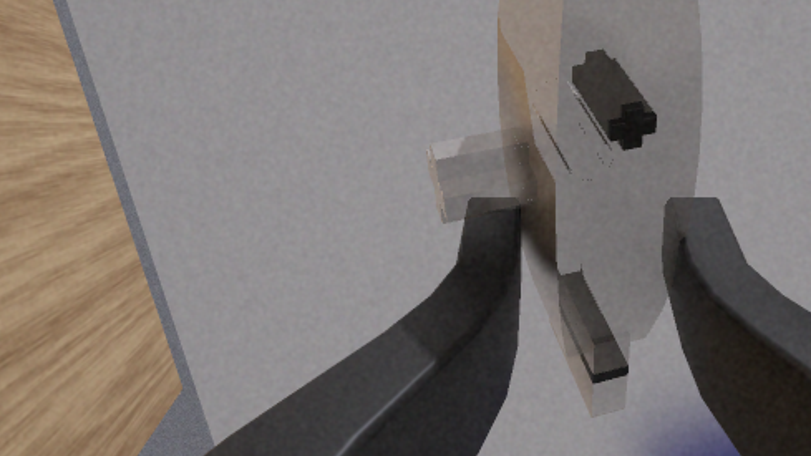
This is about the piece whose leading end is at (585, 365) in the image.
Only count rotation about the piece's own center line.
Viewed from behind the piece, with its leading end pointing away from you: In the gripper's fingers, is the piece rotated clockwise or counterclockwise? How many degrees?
18° counterclockwise
